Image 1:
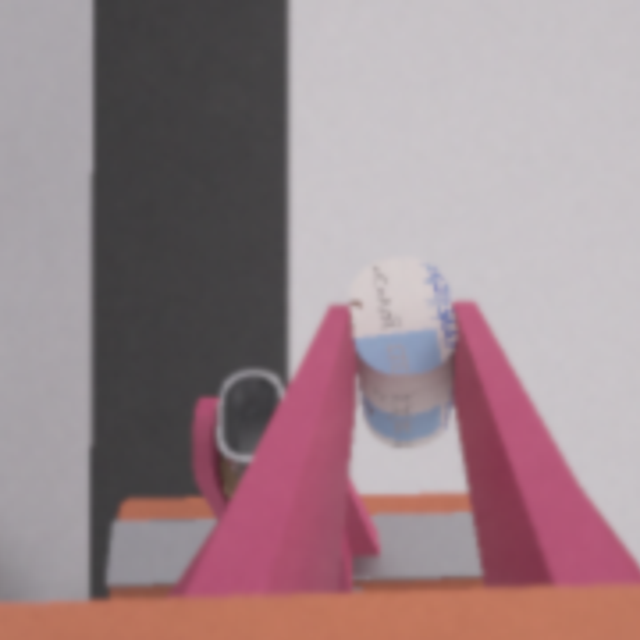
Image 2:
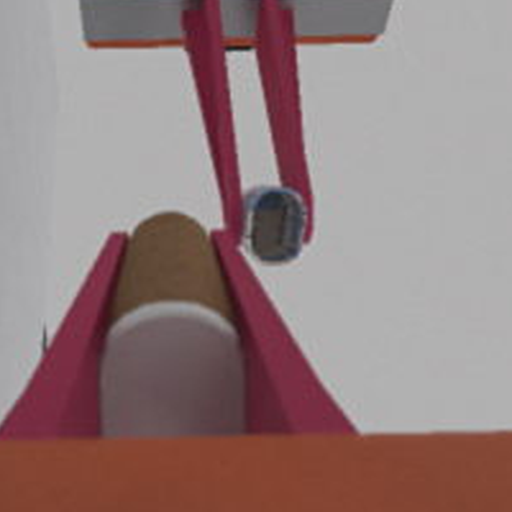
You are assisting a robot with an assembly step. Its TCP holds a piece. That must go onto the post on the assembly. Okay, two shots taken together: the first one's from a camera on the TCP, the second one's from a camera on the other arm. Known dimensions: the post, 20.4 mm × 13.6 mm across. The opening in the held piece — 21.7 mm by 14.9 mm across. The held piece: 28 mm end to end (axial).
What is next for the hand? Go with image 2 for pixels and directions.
Tilt the piece's tail end 7° toward the top of the picture, pivoting on its leading end. Twist it 6° clockwise, as seen from its tail end. Shift the piece 32.1 mm left and 2.4 mm toward the bottom of the picture. Then slide it straight on.
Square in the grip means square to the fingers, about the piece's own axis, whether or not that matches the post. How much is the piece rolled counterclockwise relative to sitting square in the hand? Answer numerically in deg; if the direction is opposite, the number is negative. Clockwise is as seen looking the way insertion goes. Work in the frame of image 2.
+6
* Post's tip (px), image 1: [251, 414]
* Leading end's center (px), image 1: [404, 392]
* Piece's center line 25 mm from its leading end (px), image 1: [402, 323]
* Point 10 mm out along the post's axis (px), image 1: [244, 397]
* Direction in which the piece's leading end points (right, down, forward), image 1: [0.01, 0.56, 0.83]
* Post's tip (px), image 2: [169, 246]
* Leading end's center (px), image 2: [276, 227]
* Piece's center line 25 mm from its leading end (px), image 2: [263, 220]
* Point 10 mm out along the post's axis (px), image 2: [169, 238]
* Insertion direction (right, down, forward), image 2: [0.00, 0.24, -0.97]
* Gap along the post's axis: 14.7 mm
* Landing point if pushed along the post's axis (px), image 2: [284, 237]
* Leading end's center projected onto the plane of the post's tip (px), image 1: [404, 418]
